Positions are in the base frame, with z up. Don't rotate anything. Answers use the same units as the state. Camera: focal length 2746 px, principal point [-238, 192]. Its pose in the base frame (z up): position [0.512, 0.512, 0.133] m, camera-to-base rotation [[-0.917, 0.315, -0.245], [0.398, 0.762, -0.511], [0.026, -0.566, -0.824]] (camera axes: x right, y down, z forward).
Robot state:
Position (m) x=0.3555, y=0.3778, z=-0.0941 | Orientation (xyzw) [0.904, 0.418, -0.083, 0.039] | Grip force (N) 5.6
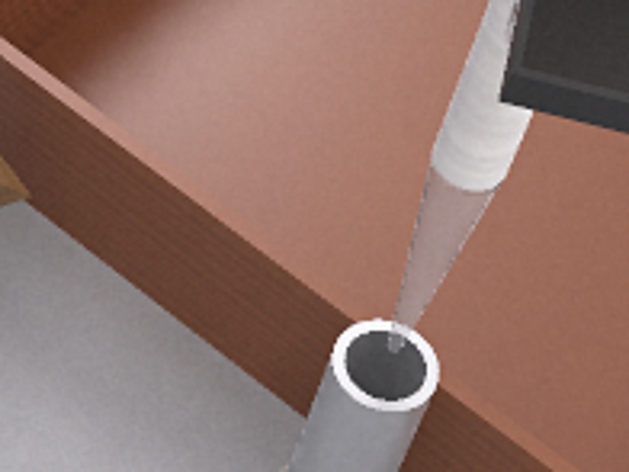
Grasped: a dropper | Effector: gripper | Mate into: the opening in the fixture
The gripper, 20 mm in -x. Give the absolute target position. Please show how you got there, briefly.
Now at x=0.3555, y=0.3778, z=-0.0941
Move by x=-0.0200, y=0.0000, z=0.0000
x: 0.3555 - 0.0200 = 0.3355
y: 0.3778 + 0.0000 = 0.3778
z: -0.0941 + 0.0000 = -0.0941
=> x=0.3355, y=0.3778, z=-0.0941

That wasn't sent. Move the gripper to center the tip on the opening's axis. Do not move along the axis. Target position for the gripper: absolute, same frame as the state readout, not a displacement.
x=0.3566, y=0.3787, z=-0.0941
